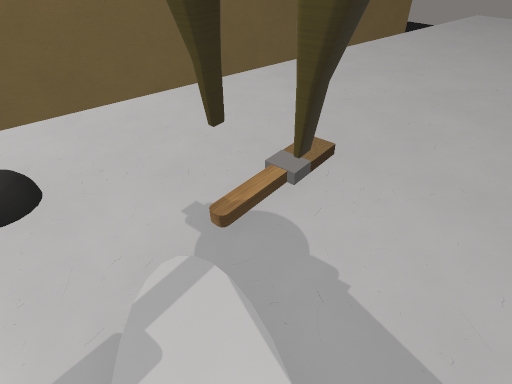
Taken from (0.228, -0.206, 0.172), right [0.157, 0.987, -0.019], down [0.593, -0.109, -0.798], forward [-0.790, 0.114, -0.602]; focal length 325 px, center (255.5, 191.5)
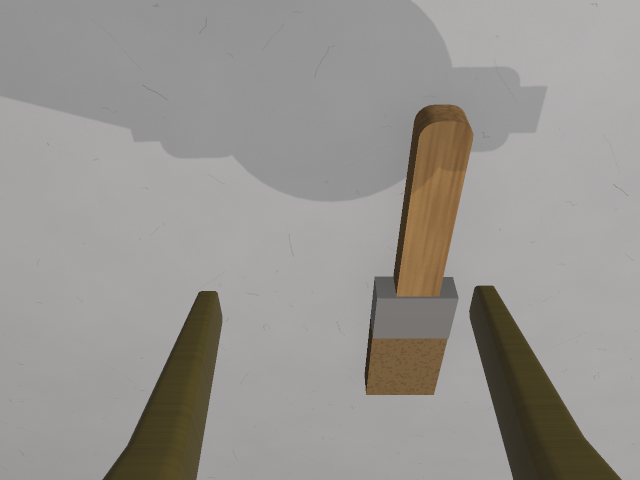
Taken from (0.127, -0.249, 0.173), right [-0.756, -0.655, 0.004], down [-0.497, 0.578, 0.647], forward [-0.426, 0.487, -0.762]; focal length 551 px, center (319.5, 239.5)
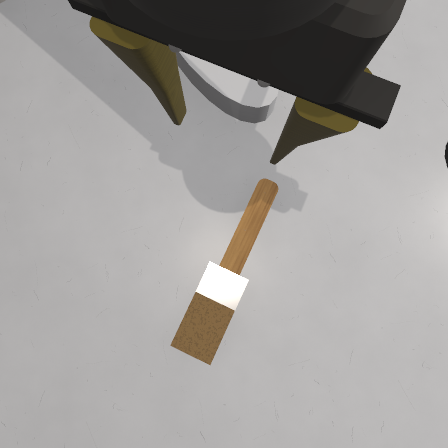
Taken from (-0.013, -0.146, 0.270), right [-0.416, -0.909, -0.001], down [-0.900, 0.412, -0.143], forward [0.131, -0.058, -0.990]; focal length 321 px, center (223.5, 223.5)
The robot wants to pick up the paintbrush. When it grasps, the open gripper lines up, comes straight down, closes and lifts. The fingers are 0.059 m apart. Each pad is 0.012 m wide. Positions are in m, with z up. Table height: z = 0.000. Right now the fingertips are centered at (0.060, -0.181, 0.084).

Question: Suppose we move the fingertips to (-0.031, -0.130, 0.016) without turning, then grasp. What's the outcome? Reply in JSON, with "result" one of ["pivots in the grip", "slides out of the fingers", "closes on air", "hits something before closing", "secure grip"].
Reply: {"result": "closes on air"}
